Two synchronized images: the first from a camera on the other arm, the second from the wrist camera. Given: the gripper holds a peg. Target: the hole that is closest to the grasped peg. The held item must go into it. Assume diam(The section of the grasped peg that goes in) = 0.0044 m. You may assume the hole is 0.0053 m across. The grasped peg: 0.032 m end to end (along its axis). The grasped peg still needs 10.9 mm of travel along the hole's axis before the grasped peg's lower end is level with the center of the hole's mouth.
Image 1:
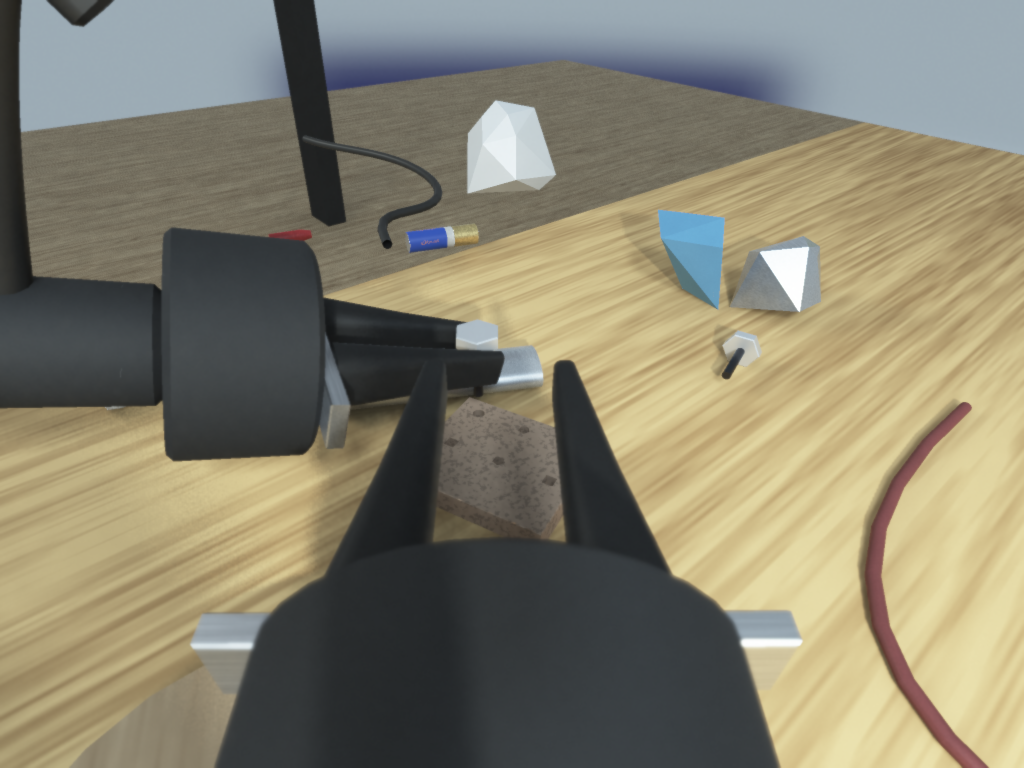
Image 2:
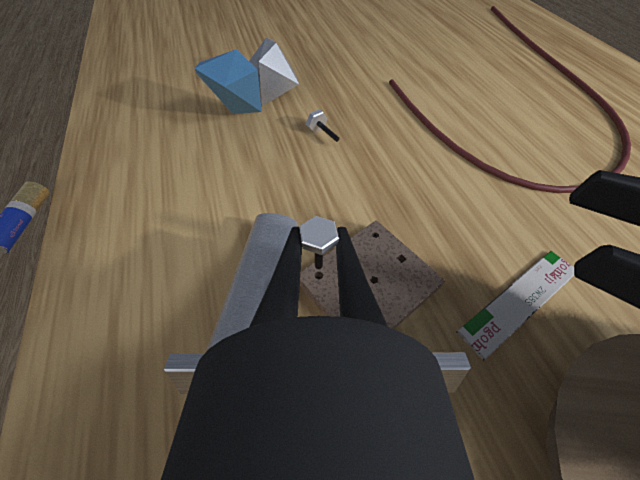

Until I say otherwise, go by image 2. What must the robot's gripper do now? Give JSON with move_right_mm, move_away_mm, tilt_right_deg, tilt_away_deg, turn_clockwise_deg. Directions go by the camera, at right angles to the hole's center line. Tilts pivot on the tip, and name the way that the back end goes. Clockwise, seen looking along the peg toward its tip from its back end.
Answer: {"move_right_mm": 0.0, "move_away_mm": 0.0, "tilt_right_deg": 0, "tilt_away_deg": 0, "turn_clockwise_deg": 0}
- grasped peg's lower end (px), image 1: [478, 394]
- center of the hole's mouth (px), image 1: [478, 413]
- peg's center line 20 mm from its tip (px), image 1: [477, 355]
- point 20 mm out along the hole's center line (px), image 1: [478, 377]
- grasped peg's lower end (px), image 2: [318, 265]
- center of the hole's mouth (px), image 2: [318, 275]
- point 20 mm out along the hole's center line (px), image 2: [318, 257]
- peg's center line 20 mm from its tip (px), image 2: [318, 245]
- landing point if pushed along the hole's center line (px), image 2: [318, 275]
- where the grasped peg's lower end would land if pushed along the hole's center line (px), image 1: [478, 413]
